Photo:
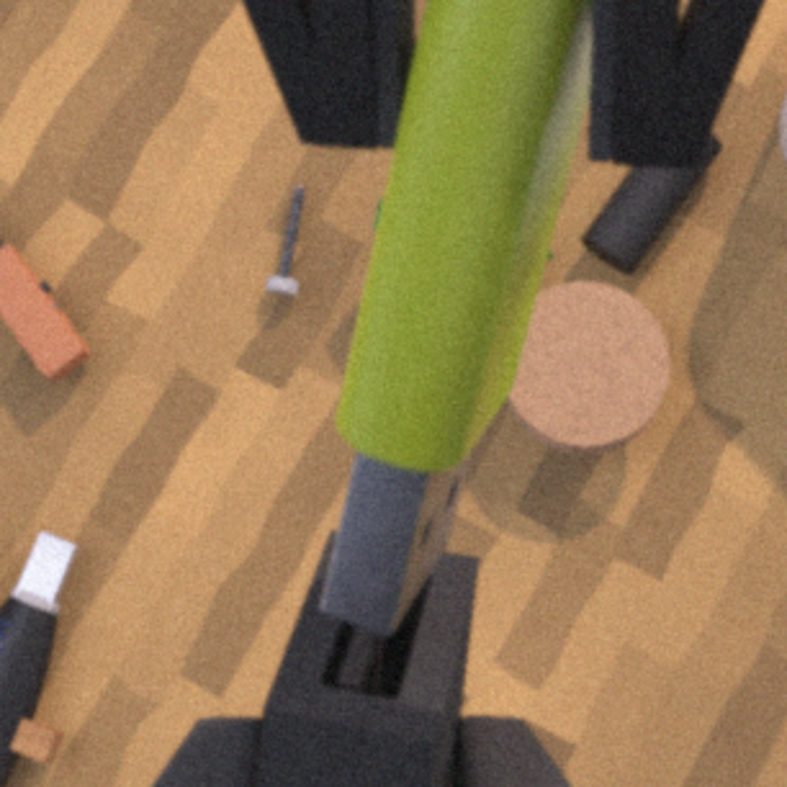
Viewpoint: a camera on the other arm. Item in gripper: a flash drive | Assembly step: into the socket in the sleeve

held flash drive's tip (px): (386, 577)
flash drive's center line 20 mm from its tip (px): (456, 287)
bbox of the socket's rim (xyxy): [319, 561, 433, 701]
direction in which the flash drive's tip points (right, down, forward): [-0.19, 0.91, 0.36]
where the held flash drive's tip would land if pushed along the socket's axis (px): (380, 646)
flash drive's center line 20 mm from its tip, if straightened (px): (411, 294)
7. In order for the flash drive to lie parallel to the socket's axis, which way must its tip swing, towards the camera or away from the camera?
away
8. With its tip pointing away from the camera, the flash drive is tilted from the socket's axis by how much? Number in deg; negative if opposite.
-5
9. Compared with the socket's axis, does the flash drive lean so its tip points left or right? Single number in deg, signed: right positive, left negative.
-7
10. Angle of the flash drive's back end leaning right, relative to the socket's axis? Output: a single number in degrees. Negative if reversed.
7
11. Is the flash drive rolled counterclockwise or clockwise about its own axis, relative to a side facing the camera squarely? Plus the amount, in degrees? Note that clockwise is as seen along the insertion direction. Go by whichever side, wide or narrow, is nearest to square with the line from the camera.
12° clockwise
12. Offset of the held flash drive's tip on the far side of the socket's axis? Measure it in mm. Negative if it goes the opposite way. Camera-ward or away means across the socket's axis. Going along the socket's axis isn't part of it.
-2
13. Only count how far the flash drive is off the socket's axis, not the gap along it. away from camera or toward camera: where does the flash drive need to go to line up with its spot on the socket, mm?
away from camera, 2 mm
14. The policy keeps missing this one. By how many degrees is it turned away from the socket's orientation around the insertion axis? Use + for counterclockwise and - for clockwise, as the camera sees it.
-9°
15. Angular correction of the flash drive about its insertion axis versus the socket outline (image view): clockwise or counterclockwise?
counterclockwise
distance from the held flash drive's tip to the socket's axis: 2 mm
